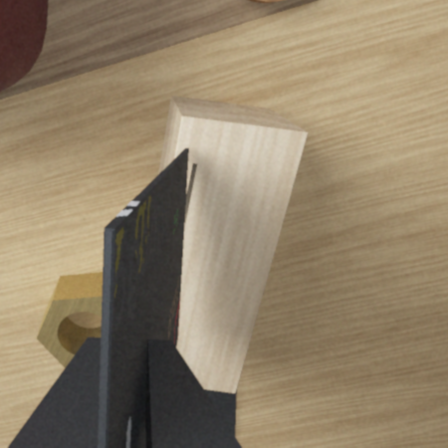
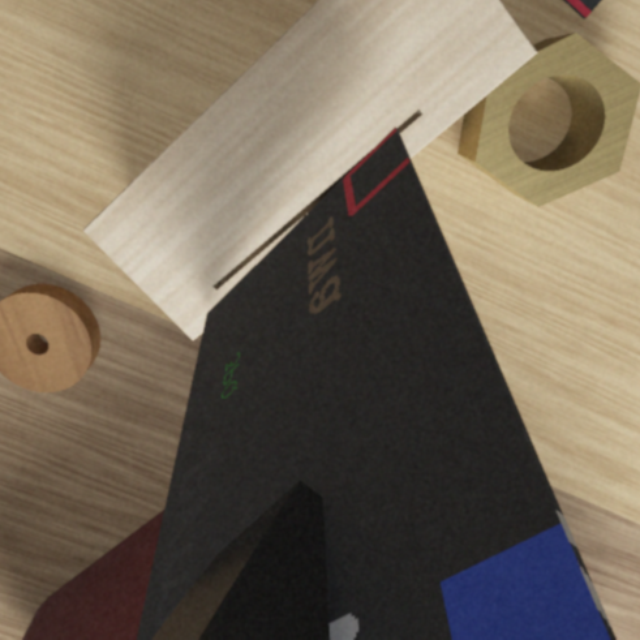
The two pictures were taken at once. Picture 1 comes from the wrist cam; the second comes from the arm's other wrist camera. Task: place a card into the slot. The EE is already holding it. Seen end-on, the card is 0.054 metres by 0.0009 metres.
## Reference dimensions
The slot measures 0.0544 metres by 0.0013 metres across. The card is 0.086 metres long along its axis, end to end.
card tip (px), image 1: (181, 245)
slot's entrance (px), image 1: (177, 251)
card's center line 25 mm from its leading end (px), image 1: (172, 278)
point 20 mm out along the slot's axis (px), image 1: (185, 290)
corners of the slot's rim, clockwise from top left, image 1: (192, 166), (196, 167), (165, 325), (161, 325)
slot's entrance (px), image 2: (311, 205)
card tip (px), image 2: (292, 230)
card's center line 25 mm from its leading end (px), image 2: (291, 307)
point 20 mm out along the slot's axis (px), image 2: (312, 228)
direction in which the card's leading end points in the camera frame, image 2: [0.04, -0.57, 0.82]
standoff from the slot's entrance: 6 mm
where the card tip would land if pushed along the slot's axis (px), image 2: (293, 223)
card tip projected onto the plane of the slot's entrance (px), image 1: (179, 235)

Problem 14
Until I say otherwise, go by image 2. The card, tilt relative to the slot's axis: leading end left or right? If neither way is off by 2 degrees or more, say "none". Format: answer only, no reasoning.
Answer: none

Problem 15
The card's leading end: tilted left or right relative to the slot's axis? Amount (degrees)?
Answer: 1 degree left

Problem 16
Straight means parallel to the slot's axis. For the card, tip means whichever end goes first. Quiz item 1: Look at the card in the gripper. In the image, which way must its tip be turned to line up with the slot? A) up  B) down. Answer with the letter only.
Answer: B

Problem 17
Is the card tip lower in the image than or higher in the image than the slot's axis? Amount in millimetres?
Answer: 4 mm lower

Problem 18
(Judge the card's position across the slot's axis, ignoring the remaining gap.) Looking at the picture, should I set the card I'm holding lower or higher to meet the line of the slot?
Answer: higher

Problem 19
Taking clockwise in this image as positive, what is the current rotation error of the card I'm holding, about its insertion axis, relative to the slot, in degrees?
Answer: -7°

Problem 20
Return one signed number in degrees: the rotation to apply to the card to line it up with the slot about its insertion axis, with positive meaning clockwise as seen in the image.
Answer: 7

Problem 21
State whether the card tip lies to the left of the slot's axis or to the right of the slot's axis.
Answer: left

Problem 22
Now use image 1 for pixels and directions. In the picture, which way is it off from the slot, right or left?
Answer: right

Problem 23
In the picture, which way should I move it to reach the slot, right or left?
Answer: left
